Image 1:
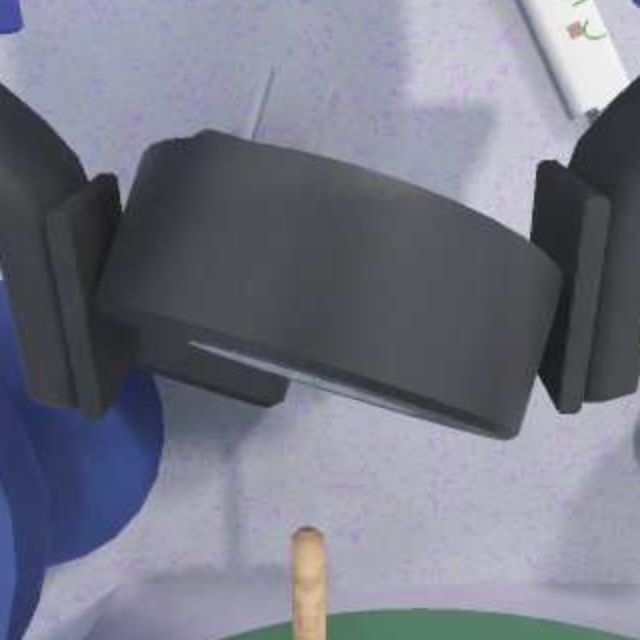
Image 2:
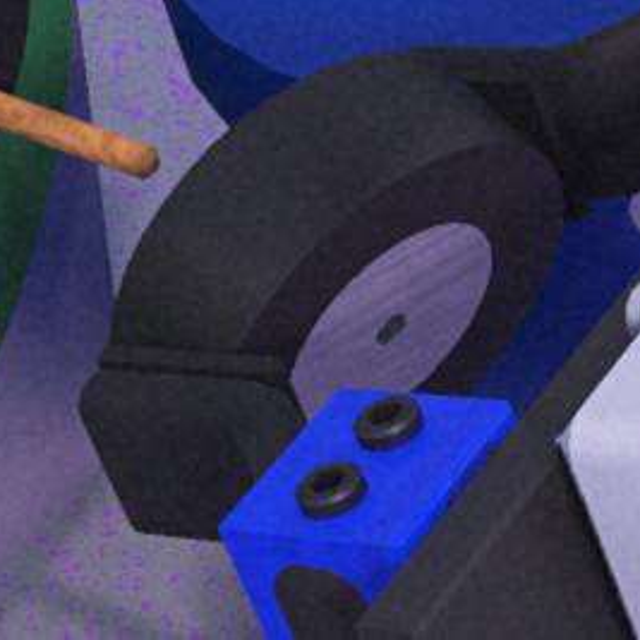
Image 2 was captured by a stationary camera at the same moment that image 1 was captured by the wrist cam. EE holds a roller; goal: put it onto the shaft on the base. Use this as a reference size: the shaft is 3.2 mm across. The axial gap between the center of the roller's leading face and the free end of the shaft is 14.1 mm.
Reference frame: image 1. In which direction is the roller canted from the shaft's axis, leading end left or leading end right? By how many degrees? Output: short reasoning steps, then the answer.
Leading end at (302, 378)
10 mm back along its center line: (333, 279)
If it were straight, that would be at (300, 273)
The difference has a component of 33.7 px right
At about 10.52 px/mm, that's 33.7 / 10.52 = 3.2 mm
Its tail end leans asin(3.2 / 10) = 19° that way, so its leading end points left
So: 19 degrees left
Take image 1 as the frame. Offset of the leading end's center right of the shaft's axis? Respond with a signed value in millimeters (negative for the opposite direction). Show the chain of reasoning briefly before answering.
Leading end at (302, 378), shaft at (307, 529)
Gap along the axis ≈ 14.1 mm
Pushed straight on, it lands at (305, 521)
Its miss has a component of 1.3 px left
Scale that way ≈ 10.4 px/mm
Offset = 1.3 / 10.4 = 0.1 mm
So: -0.1
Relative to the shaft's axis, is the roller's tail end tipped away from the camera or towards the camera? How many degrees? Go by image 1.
10 degrees away
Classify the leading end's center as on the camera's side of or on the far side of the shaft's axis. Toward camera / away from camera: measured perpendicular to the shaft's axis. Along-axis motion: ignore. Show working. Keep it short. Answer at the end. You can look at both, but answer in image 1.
Image 1: leading end at (302, 378), shaft at (307, 529)
Image 2: leading end at (287, 229), shaft at (154, 165)
Let g be the gap along the axis, d the offset away from image 1's camera, and s the offset to the right in image 1
s ≈ -0.1 mm
In image 1 it looks 14.1 mm out along the axis: 0.94 g + 0.33 d = 14.1
In image 2 it looks 1.4 mm across the axis (down is positive): 0.66 d + 0.75 s = 1.4
Solving: g = 14.2 mm, d = 2.2 mm
So: far side
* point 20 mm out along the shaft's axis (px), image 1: (302, 318)
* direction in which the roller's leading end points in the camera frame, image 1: [-0.30, 0.95, -0.05]
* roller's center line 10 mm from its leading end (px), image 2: (358, 297)
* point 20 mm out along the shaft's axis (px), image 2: (340, 232)
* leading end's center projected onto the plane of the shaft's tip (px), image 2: (158, 183)
